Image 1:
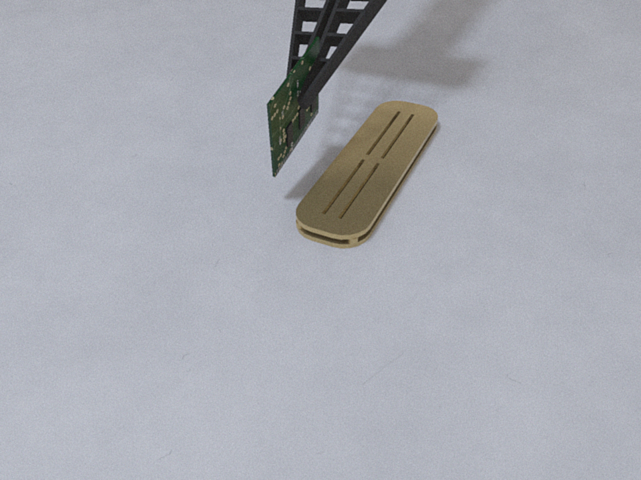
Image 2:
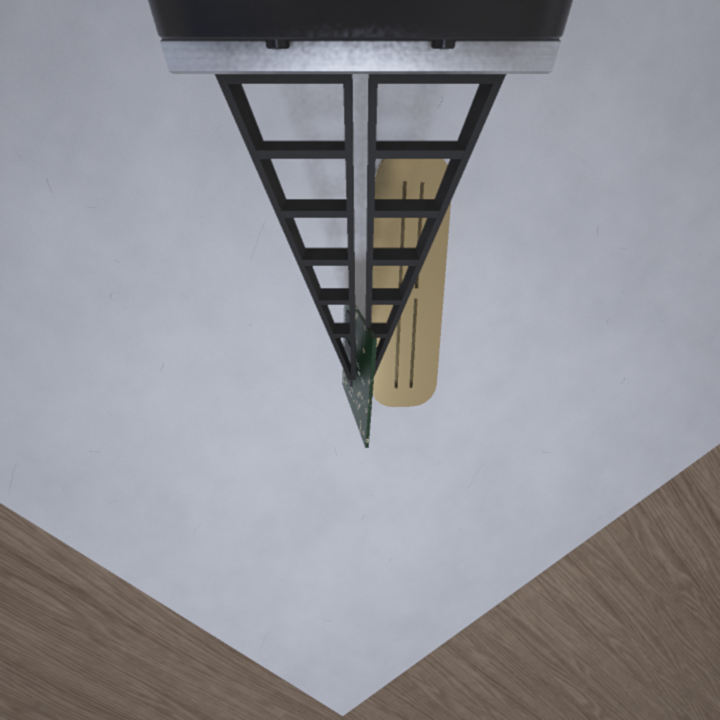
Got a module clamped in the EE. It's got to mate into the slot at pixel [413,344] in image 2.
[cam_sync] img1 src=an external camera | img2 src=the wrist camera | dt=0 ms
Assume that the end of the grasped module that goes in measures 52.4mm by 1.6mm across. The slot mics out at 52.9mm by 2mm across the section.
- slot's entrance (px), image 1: [360, 189]

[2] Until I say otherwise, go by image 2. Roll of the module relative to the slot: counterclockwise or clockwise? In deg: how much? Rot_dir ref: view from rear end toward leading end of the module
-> 0°
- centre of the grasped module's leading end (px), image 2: [344, 340]

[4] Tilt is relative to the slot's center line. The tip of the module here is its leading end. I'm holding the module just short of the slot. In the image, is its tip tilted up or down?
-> Up

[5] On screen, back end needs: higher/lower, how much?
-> Higher, 13°
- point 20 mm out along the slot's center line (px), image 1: [360, 157]

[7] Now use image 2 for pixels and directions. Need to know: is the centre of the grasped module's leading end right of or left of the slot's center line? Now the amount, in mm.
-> left, 40.2 mm

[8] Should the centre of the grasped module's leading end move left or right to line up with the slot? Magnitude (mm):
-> right, 40.2 mm
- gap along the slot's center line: 14.4 mm
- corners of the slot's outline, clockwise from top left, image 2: [414, 298], [417, 298], [412, 387], [409, 387]
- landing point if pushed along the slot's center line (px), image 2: [342, 334]
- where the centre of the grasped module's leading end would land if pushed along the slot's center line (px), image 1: [297, 165]
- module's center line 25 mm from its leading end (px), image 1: [295, 109]
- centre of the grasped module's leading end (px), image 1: [296, 143]

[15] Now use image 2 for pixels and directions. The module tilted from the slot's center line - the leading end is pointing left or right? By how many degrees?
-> left, 8°

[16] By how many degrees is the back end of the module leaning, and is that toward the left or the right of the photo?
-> 8°, toward the right.
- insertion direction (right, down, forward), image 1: [0.02, 0.75, 0.66]
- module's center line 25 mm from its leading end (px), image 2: [355, 364]

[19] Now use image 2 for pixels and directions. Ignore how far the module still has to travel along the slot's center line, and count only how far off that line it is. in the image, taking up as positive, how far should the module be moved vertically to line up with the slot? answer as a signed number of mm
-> -6.9 mm

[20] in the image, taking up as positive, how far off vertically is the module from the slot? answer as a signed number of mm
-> +6.9 mm
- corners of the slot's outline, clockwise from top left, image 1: [376, 163], [380, 163], [341, 218], [337, 217]

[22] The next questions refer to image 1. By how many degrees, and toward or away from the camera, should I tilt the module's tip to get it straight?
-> 15 degrees, toward the camera.

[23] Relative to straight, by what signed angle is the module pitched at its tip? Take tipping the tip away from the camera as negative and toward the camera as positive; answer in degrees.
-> -15°
